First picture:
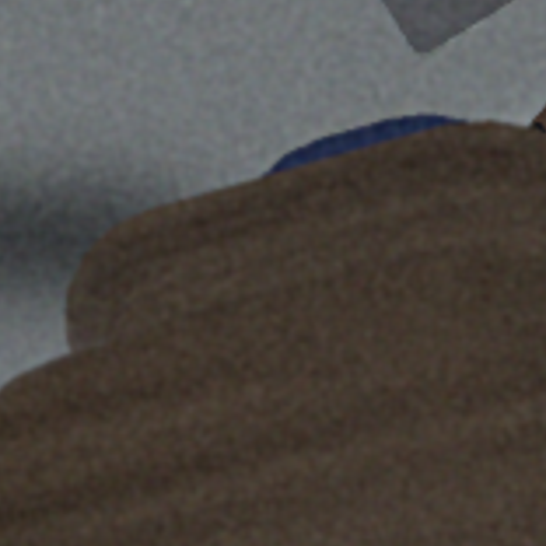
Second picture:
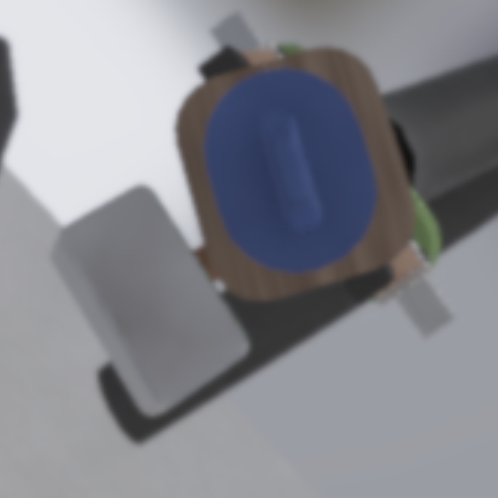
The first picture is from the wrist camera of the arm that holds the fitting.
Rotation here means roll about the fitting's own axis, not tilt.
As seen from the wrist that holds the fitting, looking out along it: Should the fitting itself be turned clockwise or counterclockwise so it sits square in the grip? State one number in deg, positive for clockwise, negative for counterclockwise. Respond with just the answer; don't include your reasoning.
+18

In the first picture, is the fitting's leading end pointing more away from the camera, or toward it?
away

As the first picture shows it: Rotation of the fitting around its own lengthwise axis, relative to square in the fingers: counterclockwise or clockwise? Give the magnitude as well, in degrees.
18 degrees counterclockwise

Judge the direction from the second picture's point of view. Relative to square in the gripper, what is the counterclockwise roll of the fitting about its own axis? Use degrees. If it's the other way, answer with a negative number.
-18

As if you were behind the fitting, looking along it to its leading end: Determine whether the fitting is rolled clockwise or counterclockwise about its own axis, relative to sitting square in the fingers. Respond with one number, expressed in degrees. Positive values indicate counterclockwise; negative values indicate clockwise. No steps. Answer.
+18
